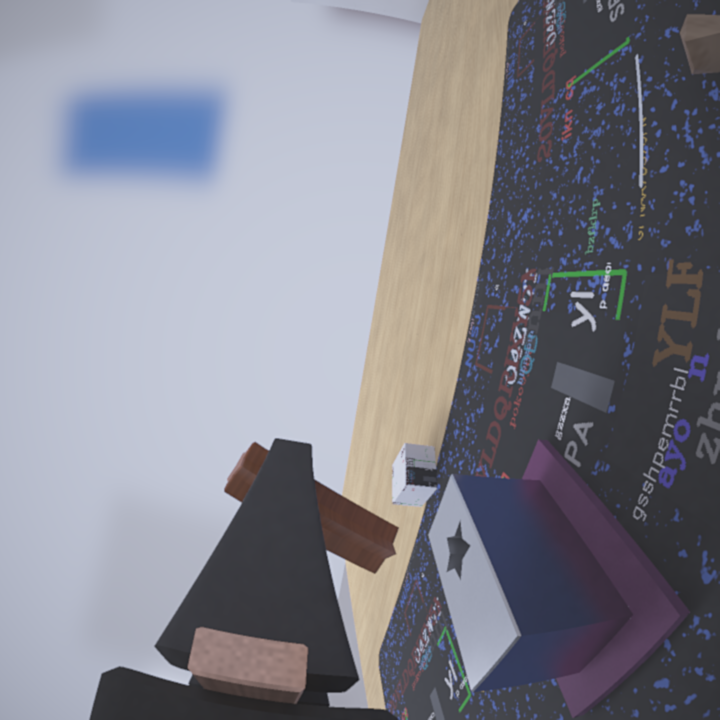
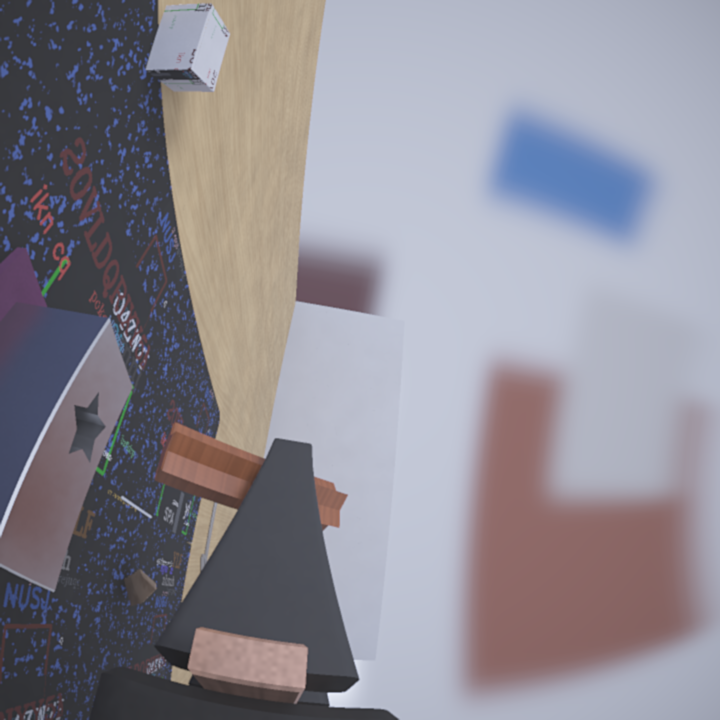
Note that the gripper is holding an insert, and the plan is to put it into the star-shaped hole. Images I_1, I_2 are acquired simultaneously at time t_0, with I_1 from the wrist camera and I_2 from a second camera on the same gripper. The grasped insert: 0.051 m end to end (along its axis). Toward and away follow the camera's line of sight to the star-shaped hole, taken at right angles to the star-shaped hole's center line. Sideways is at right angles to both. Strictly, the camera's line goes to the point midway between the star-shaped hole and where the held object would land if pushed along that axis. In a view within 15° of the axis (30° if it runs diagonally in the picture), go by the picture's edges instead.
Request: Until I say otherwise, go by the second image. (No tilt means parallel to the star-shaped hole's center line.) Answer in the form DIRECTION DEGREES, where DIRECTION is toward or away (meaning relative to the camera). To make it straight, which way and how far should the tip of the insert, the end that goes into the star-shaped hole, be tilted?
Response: away 24.8
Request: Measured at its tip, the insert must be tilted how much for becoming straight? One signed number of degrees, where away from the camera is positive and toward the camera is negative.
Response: +24.8°
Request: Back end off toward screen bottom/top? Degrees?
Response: Toward screen bottom, 9.3°
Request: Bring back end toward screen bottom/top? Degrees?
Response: Toward screen top, 9.3°
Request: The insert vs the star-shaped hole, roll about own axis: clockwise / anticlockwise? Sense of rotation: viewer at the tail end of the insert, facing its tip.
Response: clockwise
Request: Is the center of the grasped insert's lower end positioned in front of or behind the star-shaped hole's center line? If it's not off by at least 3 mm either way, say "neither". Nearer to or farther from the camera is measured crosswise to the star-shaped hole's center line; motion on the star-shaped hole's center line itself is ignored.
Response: neither
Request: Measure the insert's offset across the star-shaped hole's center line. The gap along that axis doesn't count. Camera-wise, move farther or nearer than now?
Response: Farther
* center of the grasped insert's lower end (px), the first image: (384, 549)
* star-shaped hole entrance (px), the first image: (456, 551)
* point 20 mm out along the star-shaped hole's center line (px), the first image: (396, 548)
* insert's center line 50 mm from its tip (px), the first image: (239, 467)
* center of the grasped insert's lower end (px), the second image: (164, 450)
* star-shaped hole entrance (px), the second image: (87, 428)
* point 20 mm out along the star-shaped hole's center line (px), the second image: (152, 445)
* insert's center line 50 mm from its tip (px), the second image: (330, 508)
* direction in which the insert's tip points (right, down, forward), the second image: [-0.80, -0.42, -0.44]
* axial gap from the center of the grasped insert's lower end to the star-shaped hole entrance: 23.8 mm
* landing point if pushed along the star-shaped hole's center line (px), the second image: (86, 430)
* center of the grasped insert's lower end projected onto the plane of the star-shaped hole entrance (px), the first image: (456, 553)
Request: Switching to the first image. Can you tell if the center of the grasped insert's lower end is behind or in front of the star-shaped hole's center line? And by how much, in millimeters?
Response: in front, 0.4 mm
